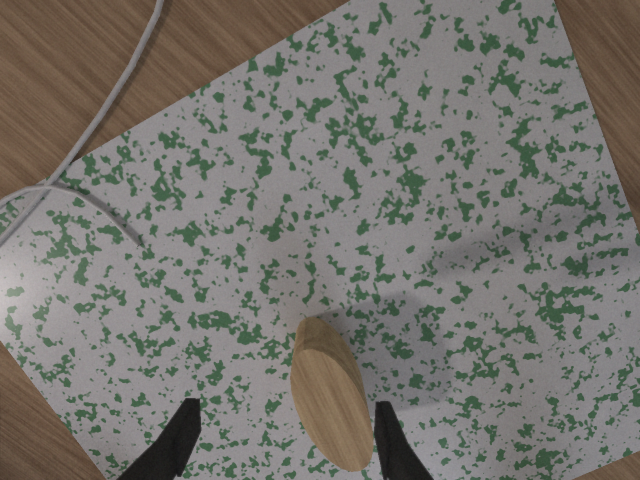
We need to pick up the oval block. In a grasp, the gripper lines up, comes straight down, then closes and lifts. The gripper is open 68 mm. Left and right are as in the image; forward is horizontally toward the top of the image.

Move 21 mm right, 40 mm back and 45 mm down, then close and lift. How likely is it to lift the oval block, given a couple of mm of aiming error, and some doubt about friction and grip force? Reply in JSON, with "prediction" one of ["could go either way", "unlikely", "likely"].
{"prediction": "could go either way"}

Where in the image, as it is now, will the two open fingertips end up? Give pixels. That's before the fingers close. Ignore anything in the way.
(271, 425) and (399, 427)

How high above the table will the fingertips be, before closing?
42 mm
